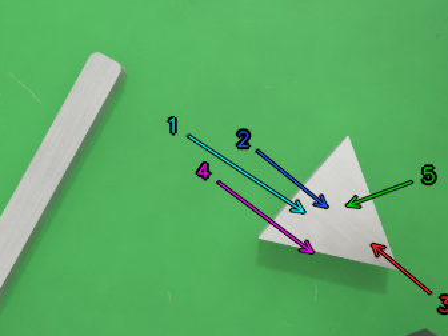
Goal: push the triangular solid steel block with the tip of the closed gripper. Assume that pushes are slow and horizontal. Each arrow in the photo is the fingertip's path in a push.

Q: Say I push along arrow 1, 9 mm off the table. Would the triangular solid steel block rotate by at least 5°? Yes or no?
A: Yes
